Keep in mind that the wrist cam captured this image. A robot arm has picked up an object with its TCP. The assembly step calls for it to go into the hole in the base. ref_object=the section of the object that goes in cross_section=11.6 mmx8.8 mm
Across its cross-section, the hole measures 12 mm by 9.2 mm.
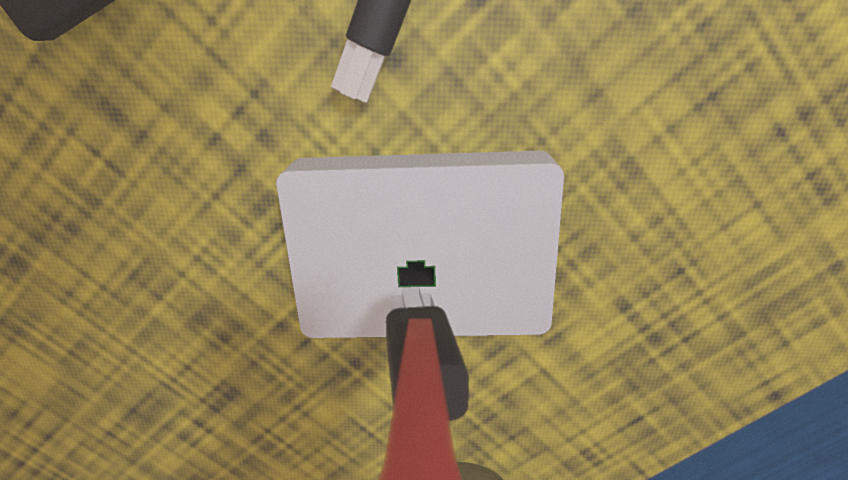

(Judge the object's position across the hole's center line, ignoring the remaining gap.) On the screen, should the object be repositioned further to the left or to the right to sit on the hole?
It should be repositioned further to the right.

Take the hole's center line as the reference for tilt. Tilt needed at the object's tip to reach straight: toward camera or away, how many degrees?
Toward, 8°

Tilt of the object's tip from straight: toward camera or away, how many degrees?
Away, 8°

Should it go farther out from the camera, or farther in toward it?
Farther out from the camera, 5.5 mm.

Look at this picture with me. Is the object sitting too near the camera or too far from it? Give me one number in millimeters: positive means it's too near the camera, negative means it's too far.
+5.5 mm

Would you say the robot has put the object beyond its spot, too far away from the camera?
No

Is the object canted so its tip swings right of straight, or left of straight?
Left

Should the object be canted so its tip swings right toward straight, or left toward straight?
Right
